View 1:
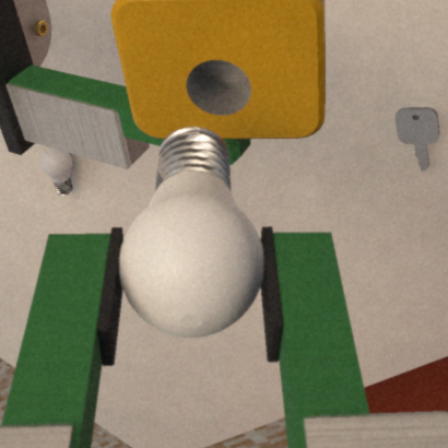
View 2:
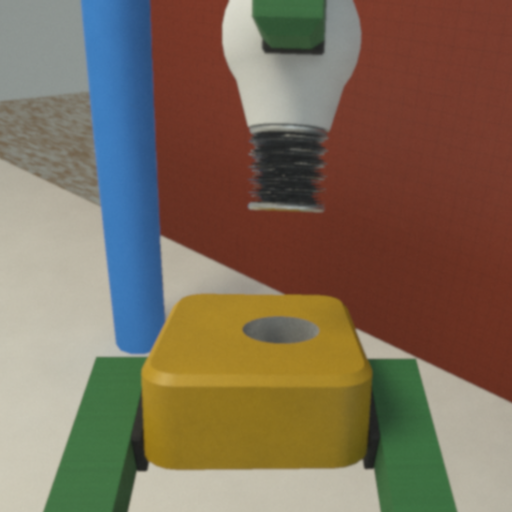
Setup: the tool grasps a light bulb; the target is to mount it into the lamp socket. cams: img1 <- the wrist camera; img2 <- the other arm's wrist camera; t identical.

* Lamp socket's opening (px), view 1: [218, 88]
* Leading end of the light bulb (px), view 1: [194, 153]
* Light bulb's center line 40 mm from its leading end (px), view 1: [191, 318]
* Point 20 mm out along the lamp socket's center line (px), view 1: [205, 143]
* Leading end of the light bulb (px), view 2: [286, 210]
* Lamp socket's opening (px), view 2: [281, 329]
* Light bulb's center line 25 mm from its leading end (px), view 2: [291, 63]
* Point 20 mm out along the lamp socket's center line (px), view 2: [283, 224]
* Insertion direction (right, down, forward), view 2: [-0.04, 0.96, 0.27]
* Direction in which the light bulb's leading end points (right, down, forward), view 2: [-0.04, 0.99, 0.12]
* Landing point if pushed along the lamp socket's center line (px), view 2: [283, 332]
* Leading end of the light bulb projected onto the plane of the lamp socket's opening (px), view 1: [210, 89]
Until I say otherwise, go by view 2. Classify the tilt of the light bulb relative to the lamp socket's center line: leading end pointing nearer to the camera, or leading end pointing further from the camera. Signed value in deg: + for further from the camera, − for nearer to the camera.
-9
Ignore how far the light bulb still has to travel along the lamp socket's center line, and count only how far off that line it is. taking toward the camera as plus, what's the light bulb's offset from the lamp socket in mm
+1.8 mm
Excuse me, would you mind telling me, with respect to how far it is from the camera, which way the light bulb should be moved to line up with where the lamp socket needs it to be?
Farther from the camera
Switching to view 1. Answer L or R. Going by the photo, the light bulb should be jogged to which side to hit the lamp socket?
R
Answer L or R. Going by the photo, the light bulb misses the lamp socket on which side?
L
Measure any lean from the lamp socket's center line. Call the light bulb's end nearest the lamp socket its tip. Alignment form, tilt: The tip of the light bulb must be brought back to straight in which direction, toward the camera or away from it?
The tip must be brought back 2° toward the camera.
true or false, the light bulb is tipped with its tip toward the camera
false
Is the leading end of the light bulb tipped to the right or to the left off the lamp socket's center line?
Left
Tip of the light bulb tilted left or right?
Left
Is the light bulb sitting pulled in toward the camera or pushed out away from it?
Pushed out away from the camera, 0.9 mm.
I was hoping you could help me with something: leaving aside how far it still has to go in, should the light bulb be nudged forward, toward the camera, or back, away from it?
forward
